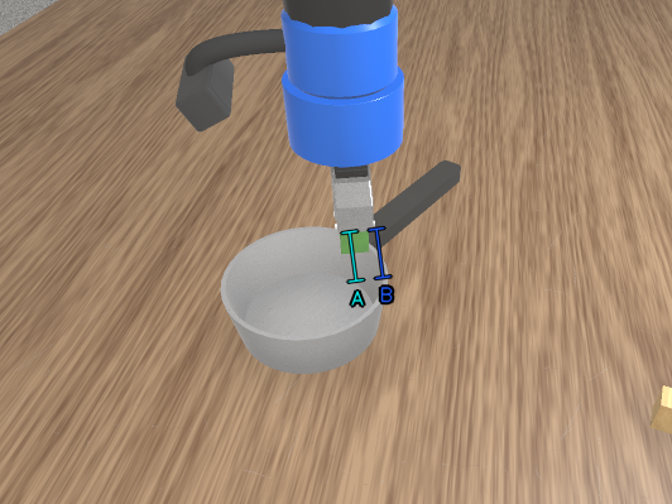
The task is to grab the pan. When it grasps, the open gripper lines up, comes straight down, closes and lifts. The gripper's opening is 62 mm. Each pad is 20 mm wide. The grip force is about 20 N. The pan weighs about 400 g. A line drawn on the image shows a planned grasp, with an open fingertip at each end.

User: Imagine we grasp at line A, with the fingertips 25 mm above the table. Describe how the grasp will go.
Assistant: It swings in the fingers, since they grip too far from its center of mass.
